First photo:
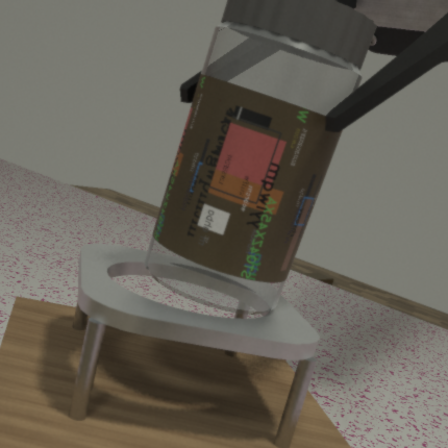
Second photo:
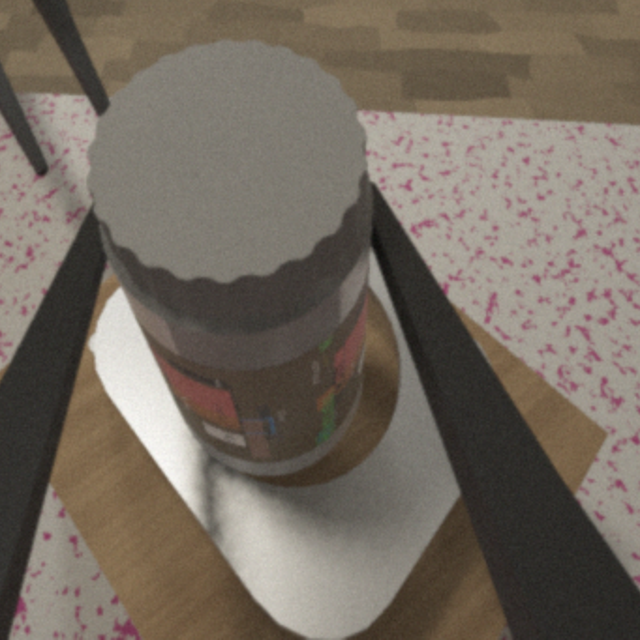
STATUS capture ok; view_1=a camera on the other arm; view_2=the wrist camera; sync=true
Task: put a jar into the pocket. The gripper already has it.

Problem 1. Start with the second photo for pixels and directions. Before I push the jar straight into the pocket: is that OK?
Not yet. Swing the jar's back end 5 deg right, pivoting on its bottom. Move the jar 4.8 mm right and 4.0 mm away from the camera. Then slide it straight in.
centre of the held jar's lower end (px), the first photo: [209, 287]
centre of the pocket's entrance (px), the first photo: [189, 287]
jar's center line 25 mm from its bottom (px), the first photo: [233, 215]
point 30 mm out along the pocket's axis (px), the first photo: [211, 199]
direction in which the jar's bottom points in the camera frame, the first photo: [-0.31, 0.90, 0.30]
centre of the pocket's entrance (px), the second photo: [286, 349]
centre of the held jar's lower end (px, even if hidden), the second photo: [266, 361]
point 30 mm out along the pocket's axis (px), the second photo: [290, 294]
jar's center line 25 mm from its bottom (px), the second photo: [257, 317]
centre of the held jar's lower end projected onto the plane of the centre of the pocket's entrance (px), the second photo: [265, 364]
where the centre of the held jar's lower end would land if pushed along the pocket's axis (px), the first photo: [207, 292]
